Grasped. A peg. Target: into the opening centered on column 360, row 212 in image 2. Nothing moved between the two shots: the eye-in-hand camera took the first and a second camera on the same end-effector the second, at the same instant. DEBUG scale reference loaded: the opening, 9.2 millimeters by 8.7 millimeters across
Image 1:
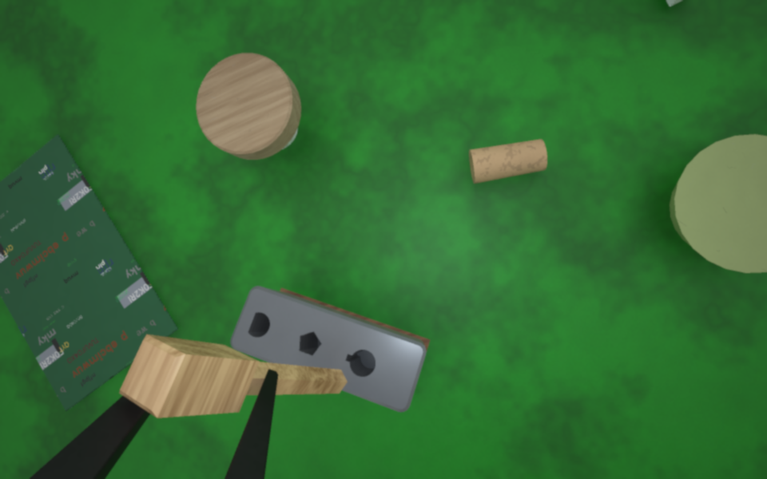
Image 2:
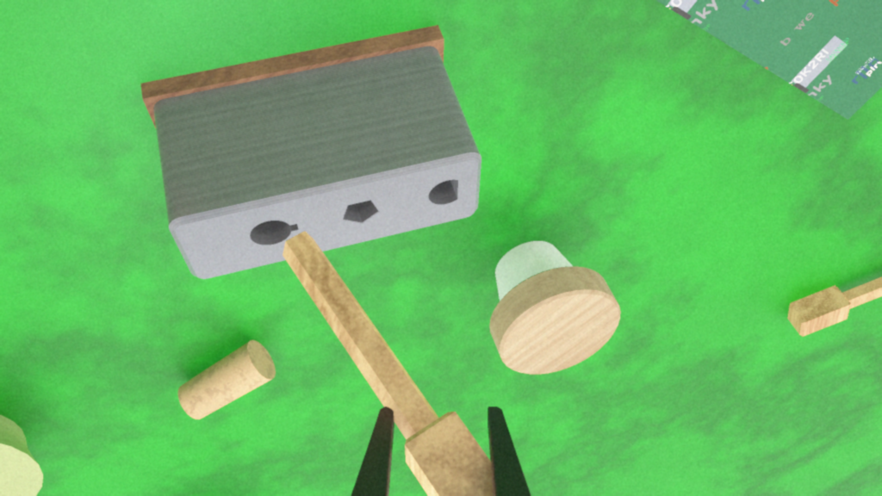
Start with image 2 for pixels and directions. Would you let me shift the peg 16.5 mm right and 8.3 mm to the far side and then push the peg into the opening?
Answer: No. Tilt the peg's back end 18° left and 3° to the near side, pivoting on its tip. Then make that move, and slide it straight in.

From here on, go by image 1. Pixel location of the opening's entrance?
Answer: (309, 343)

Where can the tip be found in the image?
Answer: (337, 381)

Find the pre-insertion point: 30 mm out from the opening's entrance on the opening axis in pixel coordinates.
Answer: (284, 347)

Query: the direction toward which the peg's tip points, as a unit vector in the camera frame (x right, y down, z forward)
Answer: [0.36, 0.33, 0.87]

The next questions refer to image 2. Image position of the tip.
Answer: (296, 243)

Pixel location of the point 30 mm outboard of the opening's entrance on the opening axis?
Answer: (390, 315)

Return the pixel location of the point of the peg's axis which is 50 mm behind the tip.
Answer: (416, 417)

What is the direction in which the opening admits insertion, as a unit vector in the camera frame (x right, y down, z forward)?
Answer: [-0.28, -0.81, 0.52]

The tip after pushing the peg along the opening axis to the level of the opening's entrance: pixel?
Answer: (289, 209)

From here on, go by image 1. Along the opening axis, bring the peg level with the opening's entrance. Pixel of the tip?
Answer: (342, 377)

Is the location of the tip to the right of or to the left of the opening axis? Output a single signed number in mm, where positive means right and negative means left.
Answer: 13.4

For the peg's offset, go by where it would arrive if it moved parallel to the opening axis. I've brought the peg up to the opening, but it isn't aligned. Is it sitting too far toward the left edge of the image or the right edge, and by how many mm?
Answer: The right edge, 13.4 mm
